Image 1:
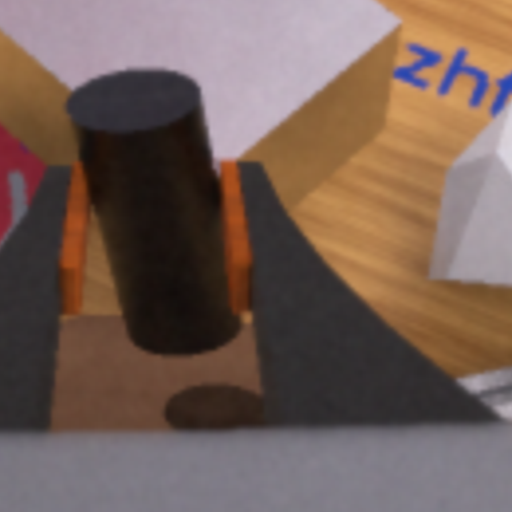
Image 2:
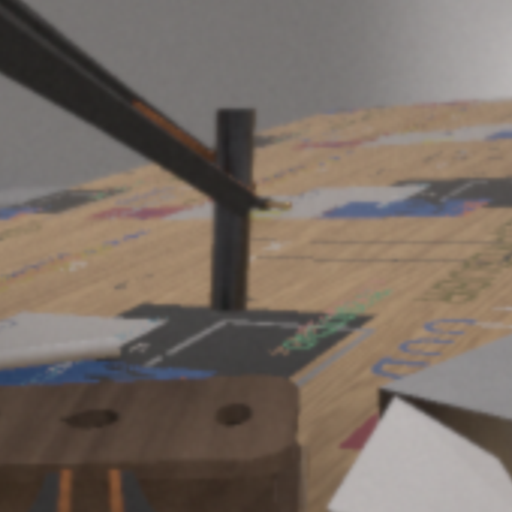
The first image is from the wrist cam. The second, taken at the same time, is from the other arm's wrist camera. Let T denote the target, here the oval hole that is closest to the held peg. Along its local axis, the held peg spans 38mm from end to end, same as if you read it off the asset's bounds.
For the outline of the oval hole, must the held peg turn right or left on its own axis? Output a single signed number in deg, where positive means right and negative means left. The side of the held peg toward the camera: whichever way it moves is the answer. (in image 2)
-4
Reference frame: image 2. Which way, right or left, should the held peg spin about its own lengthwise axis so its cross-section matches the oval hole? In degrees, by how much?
Left, 4 degrees
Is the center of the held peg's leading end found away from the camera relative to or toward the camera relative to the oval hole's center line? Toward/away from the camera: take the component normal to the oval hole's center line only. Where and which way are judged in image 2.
Away
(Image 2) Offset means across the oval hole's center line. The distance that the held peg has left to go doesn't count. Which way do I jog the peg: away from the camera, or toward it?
toward
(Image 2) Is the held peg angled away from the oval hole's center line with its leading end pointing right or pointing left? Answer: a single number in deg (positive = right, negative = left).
-6
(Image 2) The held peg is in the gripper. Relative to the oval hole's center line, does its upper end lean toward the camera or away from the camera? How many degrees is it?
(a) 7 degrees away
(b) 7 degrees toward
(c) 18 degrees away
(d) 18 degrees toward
a
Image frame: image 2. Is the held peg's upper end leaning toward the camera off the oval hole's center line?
No
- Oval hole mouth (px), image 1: (218, 413)
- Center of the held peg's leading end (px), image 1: (185, 326)
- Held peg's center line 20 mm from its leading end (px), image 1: (159, 216)
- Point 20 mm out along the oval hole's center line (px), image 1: (222, 334)
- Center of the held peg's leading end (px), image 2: (228, 308)
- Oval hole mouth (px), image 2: (233, 414)
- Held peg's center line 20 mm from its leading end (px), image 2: (232, 206)
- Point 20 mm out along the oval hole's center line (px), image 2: (227, 320)
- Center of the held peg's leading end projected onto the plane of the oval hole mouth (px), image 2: (234, 407)
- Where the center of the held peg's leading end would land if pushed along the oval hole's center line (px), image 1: (183, 412)
